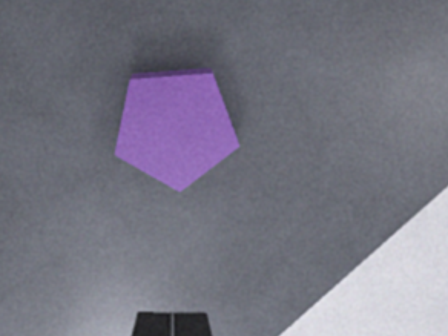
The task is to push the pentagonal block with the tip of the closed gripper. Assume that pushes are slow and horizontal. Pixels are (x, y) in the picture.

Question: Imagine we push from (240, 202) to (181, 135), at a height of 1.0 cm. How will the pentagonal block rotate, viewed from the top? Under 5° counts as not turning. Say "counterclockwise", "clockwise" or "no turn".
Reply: no turn
